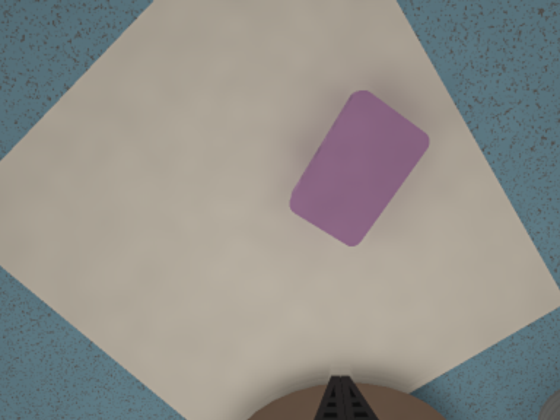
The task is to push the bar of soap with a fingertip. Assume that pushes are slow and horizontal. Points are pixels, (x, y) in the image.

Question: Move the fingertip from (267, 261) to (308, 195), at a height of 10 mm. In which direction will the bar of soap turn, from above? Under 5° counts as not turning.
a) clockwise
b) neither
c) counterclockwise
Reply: a
